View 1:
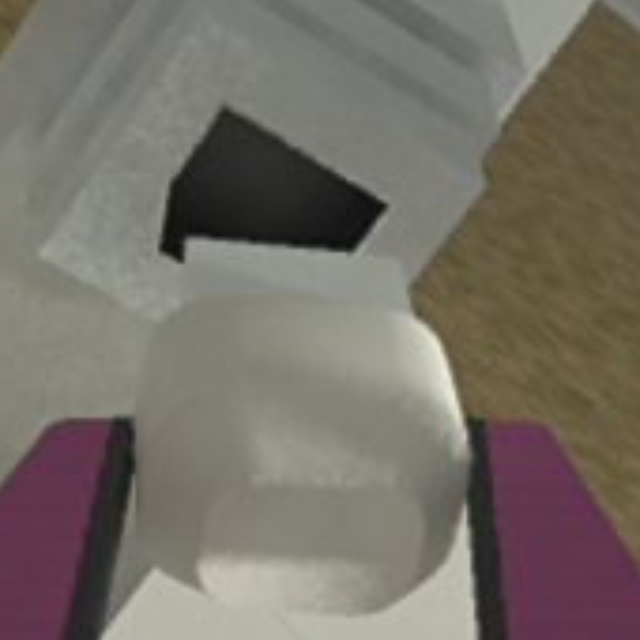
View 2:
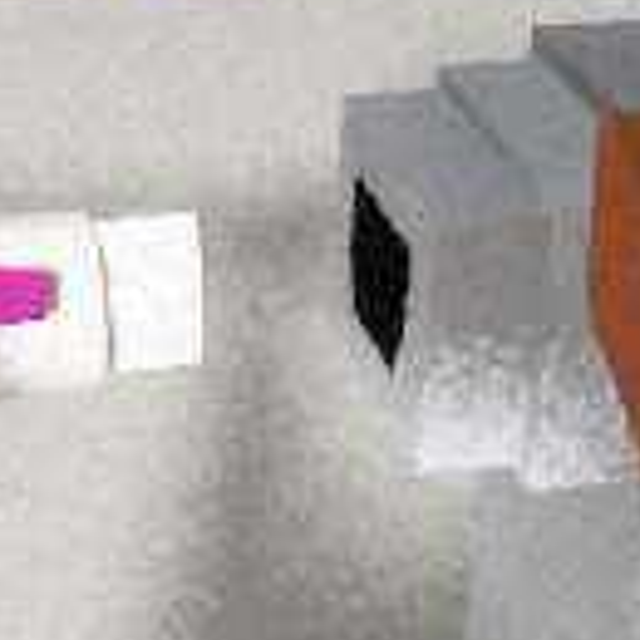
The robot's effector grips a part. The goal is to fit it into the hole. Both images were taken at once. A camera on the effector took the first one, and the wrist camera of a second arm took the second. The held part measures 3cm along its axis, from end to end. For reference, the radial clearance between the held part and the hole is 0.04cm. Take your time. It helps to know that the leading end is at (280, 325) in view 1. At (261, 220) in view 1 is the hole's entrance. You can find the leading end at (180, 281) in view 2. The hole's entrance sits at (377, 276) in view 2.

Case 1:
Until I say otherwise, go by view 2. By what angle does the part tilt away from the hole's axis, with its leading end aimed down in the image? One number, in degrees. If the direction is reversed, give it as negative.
-2
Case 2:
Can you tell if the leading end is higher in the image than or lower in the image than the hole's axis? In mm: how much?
higher, 1.1 mm
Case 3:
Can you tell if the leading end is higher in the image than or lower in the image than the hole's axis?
higher
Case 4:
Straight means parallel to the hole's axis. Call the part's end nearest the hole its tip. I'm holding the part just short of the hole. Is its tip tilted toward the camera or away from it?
Away from the camera.
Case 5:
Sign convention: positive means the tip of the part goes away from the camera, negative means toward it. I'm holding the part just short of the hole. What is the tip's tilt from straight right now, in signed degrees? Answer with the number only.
4
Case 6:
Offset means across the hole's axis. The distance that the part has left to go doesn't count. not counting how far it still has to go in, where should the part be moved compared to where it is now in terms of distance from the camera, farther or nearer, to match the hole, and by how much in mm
farther, 1.3 mm
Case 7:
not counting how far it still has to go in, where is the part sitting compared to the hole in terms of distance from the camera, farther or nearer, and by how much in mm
nearer, 1.3 mm
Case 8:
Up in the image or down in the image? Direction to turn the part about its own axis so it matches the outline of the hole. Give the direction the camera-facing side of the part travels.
down
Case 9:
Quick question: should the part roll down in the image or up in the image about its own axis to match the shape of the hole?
down
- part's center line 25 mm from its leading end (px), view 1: (305, 506)
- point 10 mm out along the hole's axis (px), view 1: (262, 271)
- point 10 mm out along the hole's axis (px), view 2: (286, 283)
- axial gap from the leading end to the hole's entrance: 21.5 mm
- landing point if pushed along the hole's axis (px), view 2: (380, 265)
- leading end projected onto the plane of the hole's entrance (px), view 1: (276, 210)
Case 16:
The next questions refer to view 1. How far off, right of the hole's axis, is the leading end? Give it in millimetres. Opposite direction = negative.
1.4
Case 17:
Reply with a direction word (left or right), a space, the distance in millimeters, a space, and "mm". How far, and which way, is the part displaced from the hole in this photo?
right 1.4 mm
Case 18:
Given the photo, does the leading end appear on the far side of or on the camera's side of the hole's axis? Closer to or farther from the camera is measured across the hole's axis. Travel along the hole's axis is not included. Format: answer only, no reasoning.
camera's side
